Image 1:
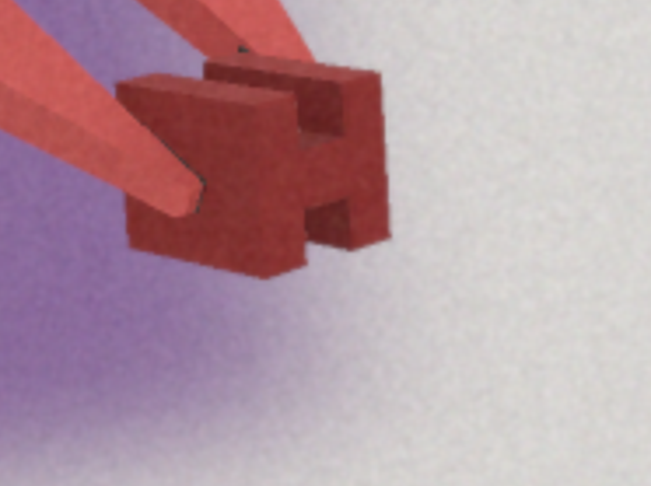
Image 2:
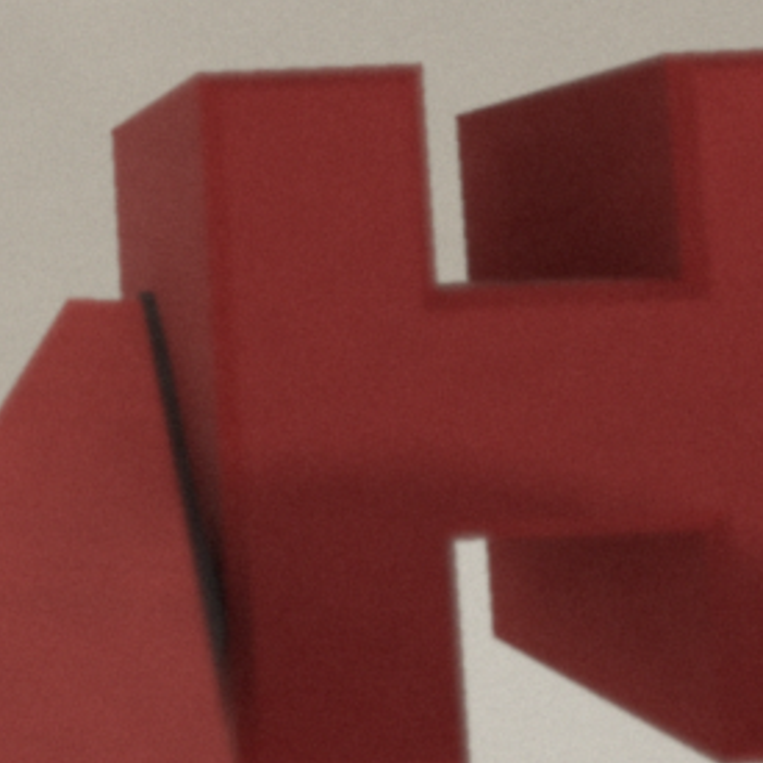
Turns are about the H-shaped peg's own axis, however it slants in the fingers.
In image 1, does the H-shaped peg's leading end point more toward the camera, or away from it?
toward
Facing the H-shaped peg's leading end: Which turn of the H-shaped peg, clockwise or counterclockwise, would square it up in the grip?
counterclockwise
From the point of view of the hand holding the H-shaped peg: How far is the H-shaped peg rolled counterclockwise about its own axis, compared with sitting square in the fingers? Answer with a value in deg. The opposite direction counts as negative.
4
